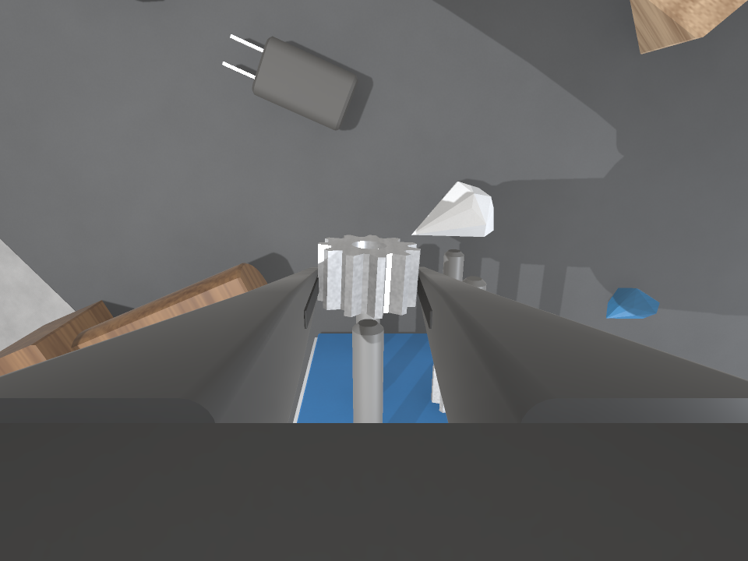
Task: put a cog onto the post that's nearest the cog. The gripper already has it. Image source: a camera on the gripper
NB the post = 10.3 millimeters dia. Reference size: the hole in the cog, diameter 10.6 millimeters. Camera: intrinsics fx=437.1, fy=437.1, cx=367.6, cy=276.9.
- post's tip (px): (367, 322)
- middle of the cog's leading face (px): (366, 300)
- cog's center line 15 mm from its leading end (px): (369, 253)
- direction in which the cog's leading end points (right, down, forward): [-0.05, 0.96, 0.29]
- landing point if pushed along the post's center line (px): (366, 324)
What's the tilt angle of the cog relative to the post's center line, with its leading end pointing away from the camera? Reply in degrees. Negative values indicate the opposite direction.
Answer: -1.8
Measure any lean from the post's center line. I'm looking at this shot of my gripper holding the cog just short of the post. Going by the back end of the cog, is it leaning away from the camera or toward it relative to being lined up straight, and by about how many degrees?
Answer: Away from the camera, 1.8°
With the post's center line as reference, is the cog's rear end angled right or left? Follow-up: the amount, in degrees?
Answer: right, 2.7°
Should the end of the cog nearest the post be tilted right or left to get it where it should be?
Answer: right
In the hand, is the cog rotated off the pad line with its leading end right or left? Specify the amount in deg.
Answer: left, 2.7°
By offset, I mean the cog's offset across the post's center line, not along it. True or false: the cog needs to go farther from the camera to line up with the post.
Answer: True
